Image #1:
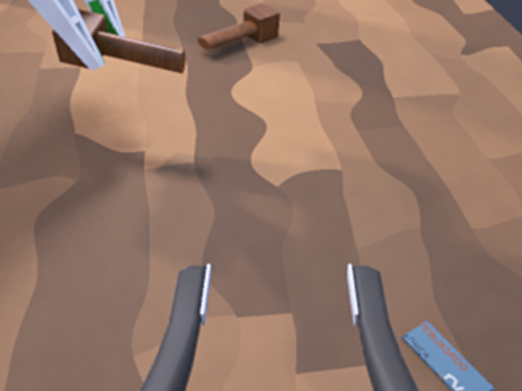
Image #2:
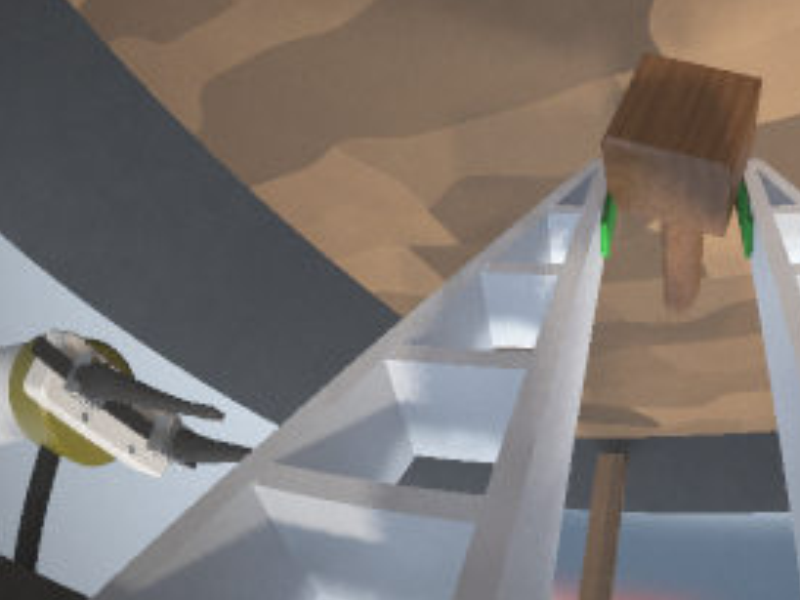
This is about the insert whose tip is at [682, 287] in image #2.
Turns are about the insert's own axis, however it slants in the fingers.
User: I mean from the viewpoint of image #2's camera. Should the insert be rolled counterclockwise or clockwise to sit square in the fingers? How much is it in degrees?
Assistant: Counterclockwise, 17°
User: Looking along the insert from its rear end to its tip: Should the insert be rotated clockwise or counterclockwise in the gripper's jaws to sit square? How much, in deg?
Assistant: Counterclockwise, 17°
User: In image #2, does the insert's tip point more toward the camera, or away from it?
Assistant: Away
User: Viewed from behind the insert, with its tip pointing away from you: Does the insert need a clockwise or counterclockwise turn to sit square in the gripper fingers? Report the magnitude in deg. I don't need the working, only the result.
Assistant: Counterclockwise, 17°
